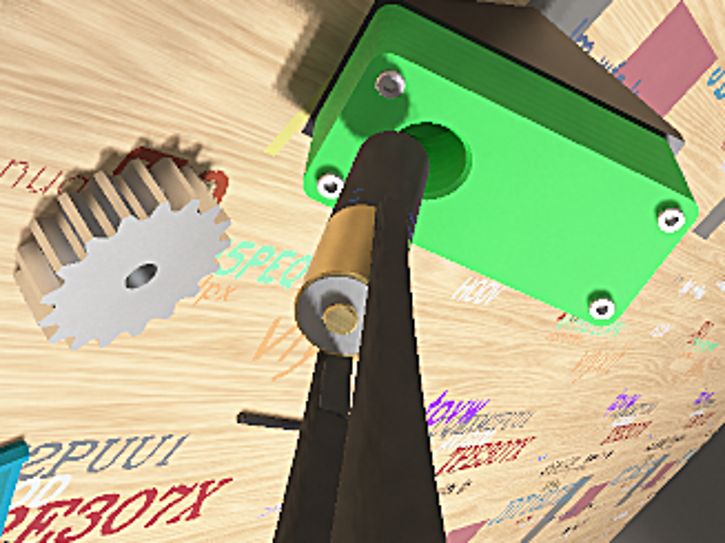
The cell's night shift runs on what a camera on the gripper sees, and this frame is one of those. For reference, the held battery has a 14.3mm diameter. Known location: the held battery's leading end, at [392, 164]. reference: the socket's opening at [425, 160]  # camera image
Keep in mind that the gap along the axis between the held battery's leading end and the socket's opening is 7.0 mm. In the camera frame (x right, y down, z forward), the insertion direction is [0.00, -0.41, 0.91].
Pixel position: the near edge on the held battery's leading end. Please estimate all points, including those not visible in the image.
[394, 130]
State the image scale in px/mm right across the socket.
5.0
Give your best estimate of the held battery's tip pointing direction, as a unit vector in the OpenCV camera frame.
[0.11, -0.32, 0.94]
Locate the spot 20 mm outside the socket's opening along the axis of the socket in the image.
[425, 218]
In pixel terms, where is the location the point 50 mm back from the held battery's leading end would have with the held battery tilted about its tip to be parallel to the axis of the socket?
[381, 345]
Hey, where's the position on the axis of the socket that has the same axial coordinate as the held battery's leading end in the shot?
[425, 179]
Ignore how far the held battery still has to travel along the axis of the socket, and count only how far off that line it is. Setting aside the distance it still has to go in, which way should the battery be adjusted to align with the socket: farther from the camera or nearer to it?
Farther
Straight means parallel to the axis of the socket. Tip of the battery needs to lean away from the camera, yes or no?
No
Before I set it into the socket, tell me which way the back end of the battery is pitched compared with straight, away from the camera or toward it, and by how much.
Toward the camera by 5°
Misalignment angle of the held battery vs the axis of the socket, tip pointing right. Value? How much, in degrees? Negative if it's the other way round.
7
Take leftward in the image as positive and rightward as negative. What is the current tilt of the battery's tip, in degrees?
-7°
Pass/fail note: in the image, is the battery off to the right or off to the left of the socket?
Off to the left
